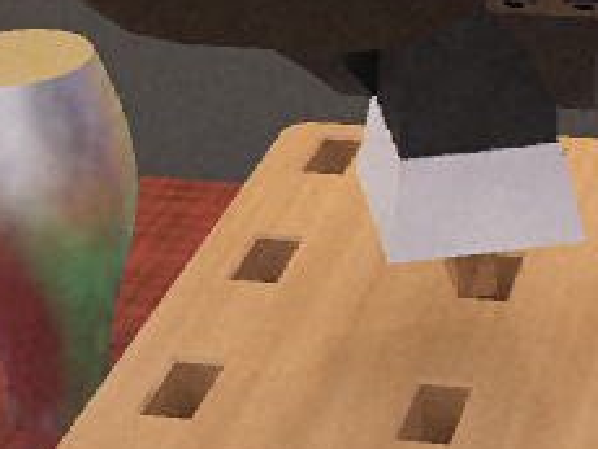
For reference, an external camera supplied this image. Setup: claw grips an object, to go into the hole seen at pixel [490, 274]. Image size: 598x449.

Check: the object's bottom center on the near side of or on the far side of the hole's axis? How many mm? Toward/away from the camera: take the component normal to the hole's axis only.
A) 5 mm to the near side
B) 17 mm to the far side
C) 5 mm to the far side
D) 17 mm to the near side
D
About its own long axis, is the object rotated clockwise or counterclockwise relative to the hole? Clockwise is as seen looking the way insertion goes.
Counterclockwise
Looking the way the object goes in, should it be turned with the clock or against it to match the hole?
With it
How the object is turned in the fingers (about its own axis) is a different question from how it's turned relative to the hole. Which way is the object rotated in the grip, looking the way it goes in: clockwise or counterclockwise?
counterclockwise
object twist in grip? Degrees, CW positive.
-24.1°
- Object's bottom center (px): (468, 276)
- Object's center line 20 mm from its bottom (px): (464, 165)
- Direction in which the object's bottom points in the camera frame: [0.06, 0.91, 0.41]
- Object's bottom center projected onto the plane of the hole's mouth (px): (469, 322)
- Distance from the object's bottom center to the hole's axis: 17 mm
